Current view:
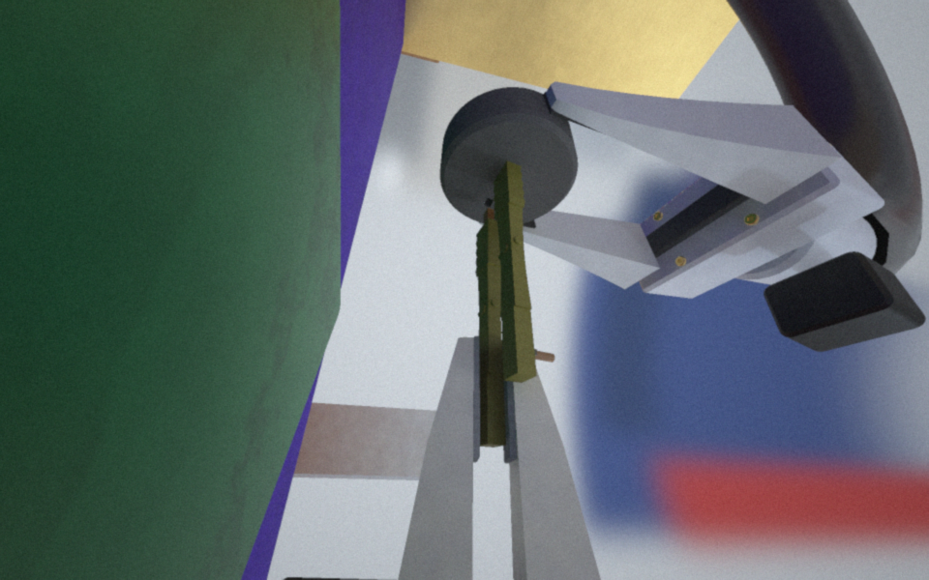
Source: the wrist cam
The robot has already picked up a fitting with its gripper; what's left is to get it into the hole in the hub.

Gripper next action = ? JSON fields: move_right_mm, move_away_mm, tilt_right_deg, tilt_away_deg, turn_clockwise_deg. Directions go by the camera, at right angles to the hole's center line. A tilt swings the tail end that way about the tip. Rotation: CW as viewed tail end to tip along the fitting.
{"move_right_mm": 0.0, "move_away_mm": 0.0, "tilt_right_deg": 0, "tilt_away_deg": 0, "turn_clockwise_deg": 0}
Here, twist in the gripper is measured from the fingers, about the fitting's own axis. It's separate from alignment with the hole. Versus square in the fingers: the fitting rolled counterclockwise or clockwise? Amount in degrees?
Hard to tell from this view: probably between 48.0 deg clockwise and 14.0 deg clockwise. I'd look again from closer, or from another side.
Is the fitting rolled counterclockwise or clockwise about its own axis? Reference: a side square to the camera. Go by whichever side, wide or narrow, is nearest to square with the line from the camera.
clockwise
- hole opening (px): (488, 202)
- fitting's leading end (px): (488, 211)
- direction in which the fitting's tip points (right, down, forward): [0.03, -0.86, 0.51]
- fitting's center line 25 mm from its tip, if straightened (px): (489, 267)
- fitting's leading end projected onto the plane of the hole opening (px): (488, 202)
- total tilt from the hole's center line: 0.6 deg
